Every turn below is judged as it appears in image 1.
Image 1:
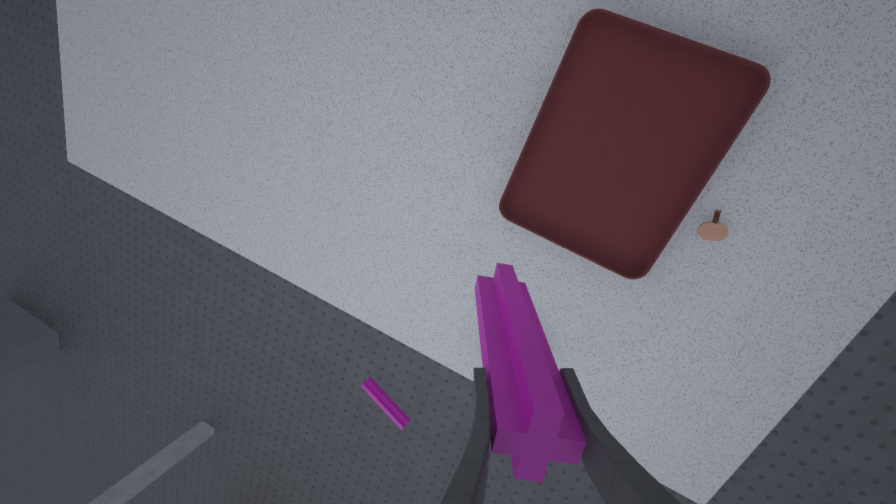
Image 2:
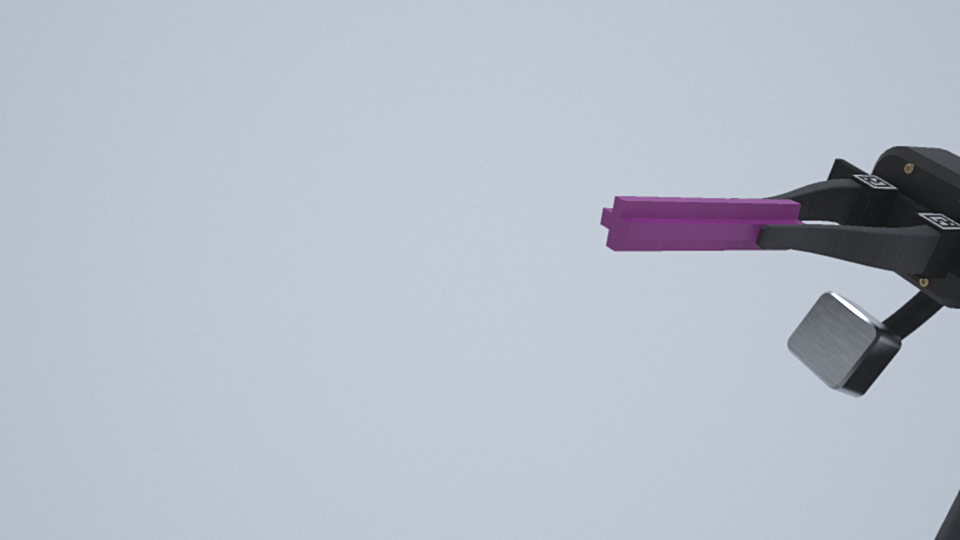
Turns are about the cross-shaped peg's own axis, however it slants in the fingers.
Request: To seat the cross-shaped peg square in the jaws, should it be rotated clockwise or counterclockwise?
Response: Counterclockwise

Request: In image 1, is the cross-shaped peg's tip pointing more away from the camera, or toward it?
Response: Away
